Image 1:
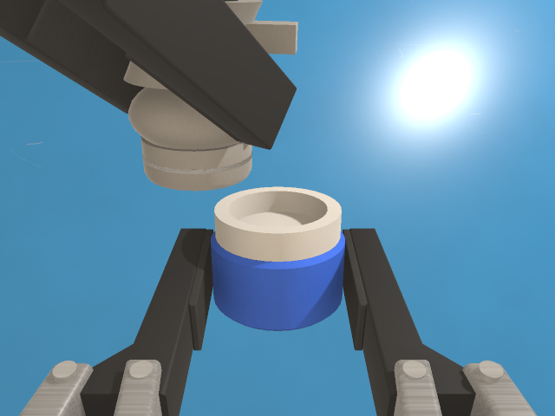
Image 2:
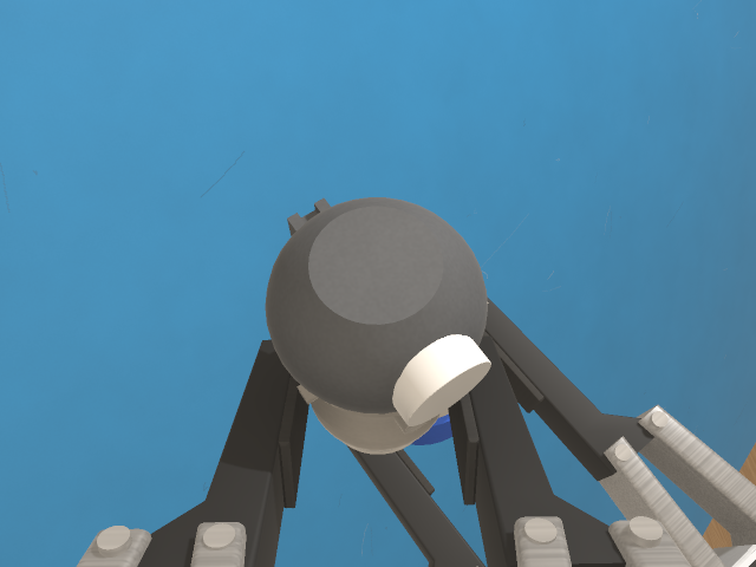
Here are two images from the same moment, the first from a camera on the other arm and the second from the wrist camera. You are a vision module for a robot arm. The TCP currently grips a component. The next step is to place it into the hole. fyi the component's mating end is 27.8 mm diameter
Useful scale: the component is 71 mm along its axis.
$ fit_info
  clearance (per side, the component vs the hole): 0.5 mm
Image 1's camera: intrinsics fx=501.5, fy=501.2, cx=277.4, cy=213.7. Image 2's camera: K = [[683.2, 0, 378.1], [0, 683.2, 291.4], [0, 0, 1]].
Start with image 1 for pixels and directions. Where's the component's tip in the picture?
[199, 171]
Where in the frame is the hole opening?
[277, 207]
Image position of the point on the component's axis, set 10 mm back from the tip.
[197, 134]
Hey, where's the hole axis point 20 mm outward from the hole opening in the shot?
[277, 139]
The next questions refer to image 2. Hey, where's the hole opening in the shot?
[419, 348]
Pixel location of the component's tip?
[378, 400]
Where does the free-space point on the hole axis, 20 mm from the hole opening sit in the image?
[419, 317]
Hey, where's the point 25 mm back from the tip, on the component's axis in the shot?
[377, 365]
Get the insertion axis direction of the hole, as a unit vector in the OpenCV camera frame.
[0.05, 0.47, 0.88]
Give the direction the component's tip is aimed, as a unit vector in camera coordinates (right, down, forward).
[0.00, 0.45, 0.89]
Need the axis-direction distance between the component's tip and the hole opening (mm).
13.4
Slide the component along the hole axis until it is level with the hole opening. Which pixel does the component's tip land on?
[380, 417]
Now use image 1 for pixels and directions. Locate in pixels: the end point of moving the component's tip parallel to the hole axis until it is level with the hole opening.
[201, 219]
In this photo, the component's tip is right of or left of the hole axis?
left
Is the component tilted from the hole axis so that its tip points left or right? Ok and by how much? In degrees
1.0° left
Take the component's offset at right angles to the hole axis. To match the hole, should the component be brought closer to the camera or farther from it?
Farther
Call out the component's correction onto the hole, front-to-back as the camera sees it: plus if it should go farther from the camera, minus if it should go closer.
+7.0 mm
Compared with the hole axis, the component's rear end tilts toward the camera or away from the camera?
toward
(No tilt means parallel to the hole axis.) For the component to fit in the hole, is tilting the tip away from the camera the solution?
No
